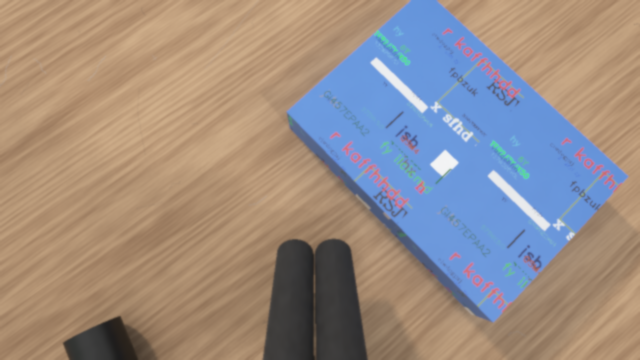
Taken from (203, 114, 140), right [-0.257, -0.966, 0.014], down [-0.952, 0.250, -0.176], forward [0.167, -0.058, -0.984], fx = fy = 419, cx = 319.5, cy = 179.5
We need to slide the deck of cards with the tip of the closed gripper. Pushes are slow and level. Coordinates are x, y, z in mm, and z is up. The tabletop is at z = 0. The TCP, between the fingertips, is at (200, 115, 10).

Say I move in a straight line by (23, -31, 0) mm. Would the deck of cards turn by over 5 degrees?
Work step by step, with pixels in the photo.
The push goes from (314, 266) to (390, 168).
In the photo, it goes mostly up.
The center of mass is at (447, 150).
The push's line passes left of the center of mass.
Pushing up, left of the center of mass, turns it clockwise.
Answer: Yes

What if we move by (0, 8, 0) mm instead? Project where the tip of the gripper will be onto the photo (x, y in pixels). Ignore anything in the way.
(289, 272)
